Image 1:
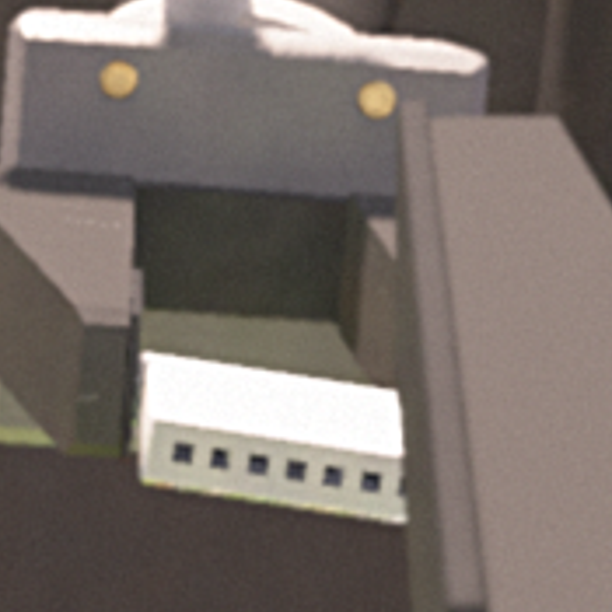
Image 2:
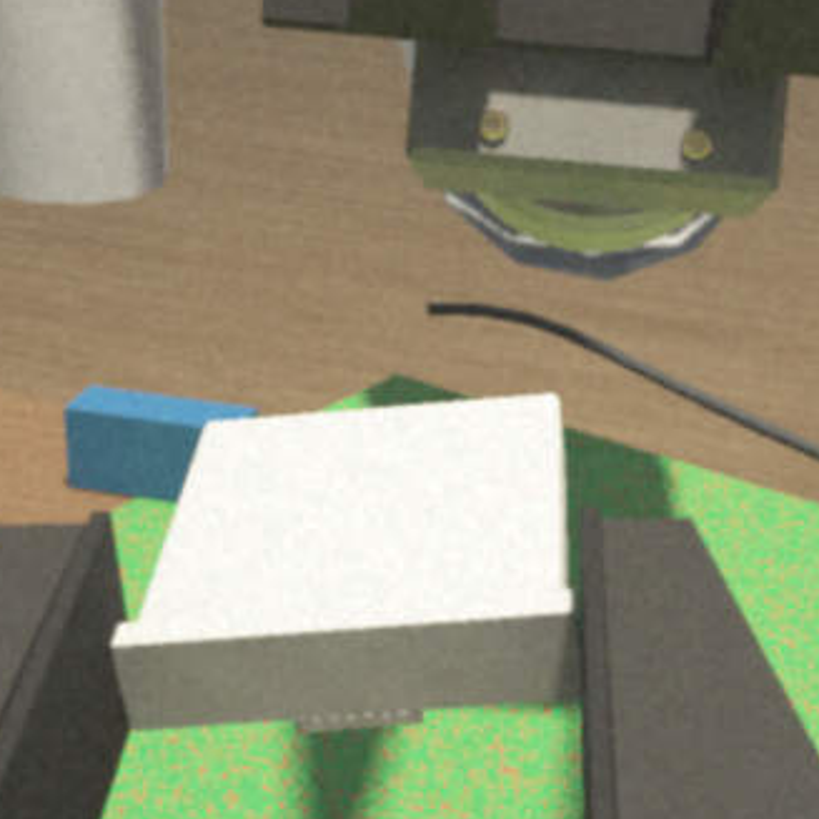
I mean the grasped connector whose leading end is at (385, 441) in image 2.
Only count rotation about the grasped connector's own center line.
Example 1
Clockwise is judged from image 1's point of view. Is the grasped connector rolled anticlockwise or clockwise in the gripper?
Clockwise
